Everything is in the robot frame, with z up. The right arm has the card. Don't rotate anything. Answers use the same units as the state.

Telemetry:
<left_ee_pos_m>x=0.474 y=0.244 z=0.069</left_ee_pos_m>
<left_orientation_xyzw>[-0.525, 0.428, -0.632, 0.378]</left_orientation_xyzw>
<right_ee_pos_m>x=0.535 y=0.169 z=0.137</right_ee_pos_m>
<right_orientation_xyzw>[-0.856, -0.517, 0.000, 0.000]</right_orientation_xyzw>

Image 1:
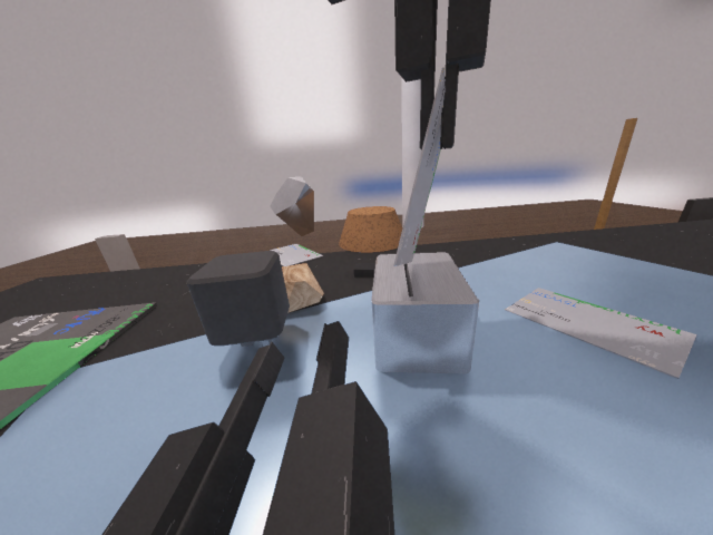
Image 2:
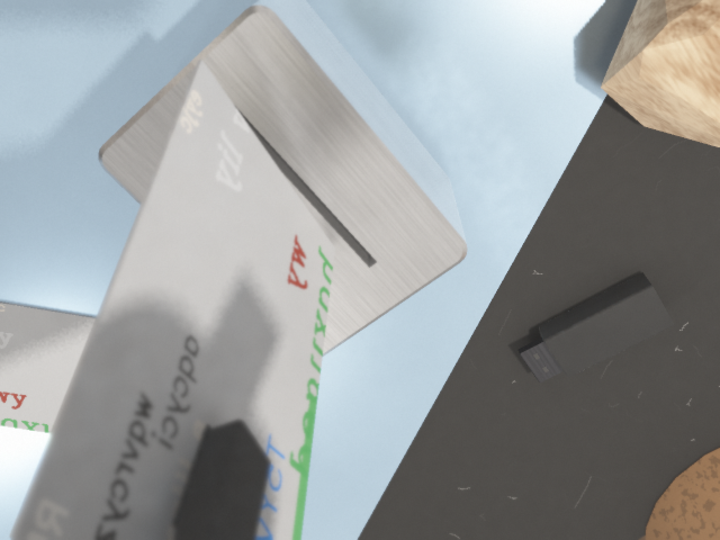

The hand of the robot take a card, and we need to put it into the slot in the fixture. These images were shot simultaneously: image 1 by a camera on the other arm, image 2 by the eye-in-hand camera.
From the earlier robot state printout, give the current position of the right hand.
x=0.535 y=0.169 z=0.137
